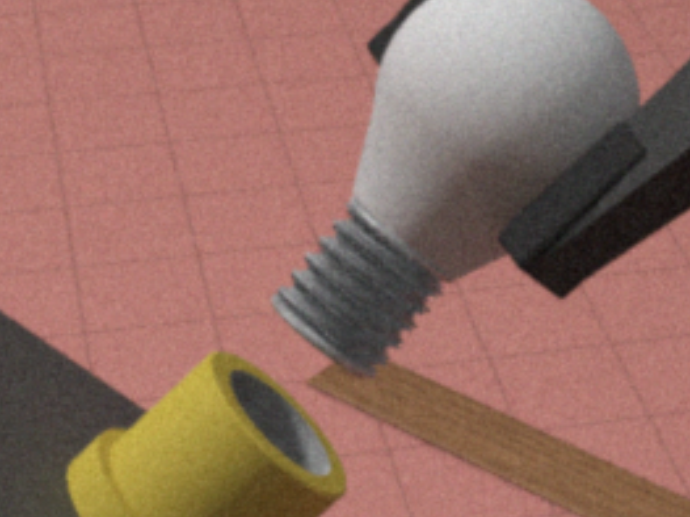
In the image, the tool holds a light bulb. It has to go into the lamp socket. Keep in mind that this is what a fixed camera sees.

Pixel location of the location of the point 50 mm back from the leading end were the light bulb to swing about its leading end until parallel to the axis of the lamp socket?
[615, 67]
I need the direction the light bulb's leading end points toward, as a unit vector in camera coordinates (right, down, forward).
[-0.64, 0.77, 0.09]
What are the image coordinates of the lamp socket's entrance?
[280, 422]
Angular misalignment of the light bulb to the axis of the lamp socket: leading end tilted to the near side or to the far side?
near side
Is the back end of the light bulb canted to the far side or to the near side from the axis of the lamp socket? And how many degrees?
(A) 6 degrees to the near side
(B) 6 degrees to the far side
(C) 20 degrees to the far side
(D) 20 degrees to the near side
B
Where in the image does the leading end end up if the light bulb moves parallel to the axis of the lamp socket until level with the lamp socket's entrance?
[253, 403]
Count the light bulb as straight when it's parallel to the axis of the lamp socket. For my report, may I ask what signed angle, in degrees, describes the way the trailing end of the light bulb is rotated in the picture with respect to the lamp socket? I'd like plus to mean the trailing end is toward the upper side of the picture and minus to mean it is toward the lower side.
+8°
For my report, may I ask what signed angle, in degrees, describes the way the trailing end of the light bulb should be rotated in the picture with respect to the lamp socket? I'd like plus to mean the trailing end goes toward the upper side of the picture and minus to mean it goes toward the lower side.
-8°
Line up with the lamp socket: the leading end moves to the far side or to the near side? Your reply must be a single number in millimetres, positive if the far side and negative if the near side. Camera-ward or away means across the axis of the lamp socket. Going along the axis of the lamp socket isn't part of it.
2.8
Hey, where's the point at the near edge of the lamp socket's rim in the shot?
[264, 436]
